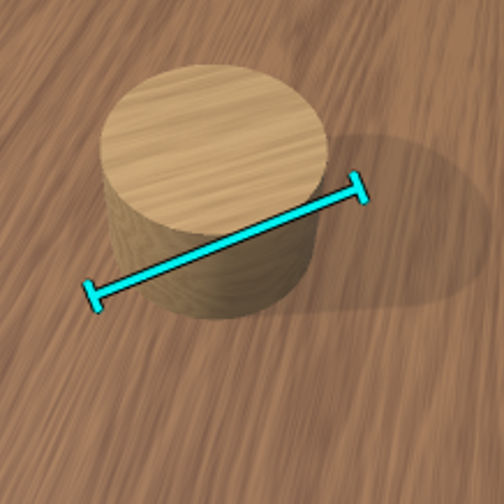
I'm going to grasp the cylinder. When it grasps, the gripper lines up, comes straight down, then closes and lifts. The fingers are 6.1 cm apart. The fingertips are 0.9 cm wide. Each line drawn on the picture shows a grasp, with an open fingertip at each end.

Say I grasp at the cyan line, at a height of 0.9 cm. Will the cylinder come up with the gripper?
Yes
